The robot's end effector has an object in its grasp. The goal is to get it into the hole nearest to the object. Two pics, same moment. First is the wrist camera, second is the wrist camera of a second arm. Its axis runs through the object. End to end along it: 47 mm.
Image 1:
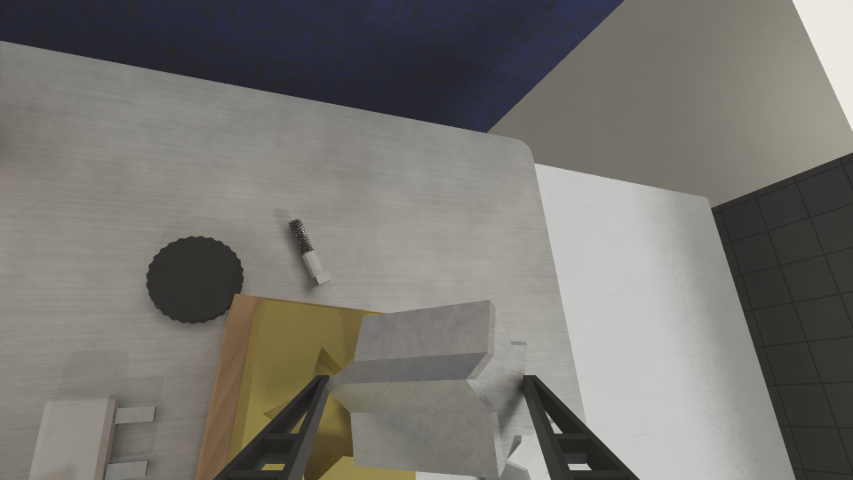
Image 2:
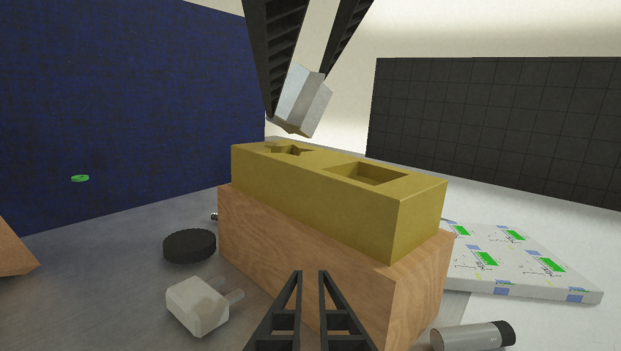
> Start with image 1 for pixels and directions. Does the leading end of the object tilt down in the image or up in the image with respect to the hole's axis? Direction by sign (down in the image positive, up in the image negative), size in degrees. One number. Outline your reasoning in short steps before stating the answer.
Leading end at (370, 388)
30 mm back along its center line: (453, 385)
If it were straight, that would be at (408, 383)
The difference has a component of 3.8 px down in the image
At about 3.91 px/mm, that's 3.8 / 3.91 = 1.0 mm
Its rear end leans asin(1.0 / 30) = 2° that way, so its leading end points up in the image
Answer: -2
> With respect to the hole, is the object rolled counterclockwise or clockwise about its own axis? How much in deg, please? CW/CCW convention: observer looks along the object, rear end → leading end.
Counterclockwise, 2 degrees
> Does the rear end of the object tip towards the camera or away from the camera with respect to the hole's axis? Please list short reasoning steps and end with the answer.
If it were straight, the object would be seen about 19° from end-on
It's seen about 51° from end-on
Its rear end leans 51 - 19 = 32° away from the camera, so its leading end points towards the camera
Answer: Away
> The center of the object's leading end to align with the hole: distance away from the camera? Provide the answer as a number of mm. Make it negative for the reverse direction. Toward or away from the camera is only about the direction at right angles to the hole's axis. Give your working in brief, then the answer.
Image 1: leading end at (370, 388), hole at (335, 415)
Image 2: leading end at (286, 127), hole at (287, 149)
Let g be the gap along the axis, d the offset away from image 1's camera, and s the offset downward in image 1
s ≈ -7.8 mm
In image 1 it looks 9.9 mm out along the axis: 0.26 g + 0.96 d + 0.09 s = 9.9
In image 2 it looks 18.0 mm out along the axis: 0.98 g + 0.15 d - 0.14 s = 18.0
Solving: g = 16.2 mm, d = 6.6 mm
Answer: -6.6
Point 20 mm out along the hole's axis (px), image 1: (353, 416)
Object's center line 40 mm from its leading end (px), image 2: (307, 84)
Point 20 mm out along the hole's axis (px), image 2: (288, 124)
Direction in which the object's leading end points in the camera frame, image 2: [-0.42, 0.90, -0.13]
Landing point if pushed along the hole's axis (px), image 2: (286, 146)
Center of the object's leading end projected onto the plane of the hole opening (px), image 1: (354, 390)
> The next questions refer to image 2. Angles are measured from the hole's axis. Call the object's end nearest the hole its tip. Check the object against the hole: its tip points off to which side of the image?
Left
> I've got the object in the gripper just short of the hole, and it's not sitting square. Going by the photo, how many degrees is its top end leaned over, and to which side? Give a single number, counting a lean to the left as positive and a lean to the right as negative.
-23°
